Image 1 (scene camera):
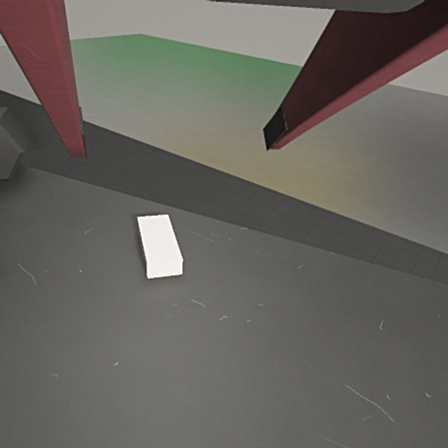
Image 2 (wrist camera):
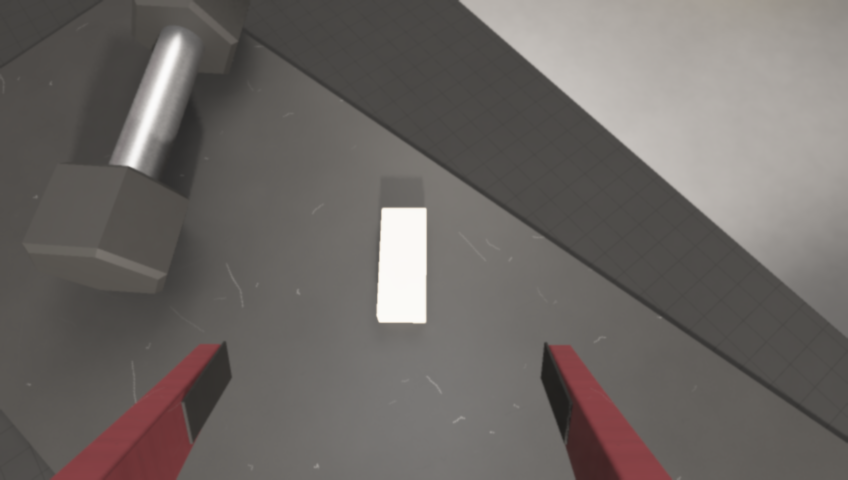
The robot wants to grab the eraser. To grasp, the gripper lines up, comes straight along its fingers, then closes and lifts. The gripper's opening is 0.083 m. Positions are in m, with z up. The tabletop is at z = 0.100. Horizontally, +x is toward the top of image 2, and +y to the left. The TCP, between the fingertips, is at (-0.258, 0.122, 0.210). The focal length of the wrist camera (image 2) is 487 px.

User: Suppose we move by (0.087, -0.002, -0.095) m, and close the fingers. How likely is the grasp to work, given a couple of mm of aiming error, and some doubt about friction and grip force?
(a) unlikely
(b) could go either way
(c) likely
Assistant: b

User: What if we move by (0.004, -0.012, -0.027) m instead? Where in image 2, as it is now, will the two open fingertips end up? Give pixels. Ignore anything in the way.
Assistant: (298, 364) and (558, 364)

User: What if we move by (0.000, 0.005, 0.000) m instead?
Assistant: (209, 359) and (522, 360)

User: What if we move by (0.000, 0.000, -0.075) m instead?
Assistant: (296, 393) and (501, 393)

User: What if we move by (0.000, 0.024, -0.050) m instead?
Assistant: (213, 385) and (444, 385)
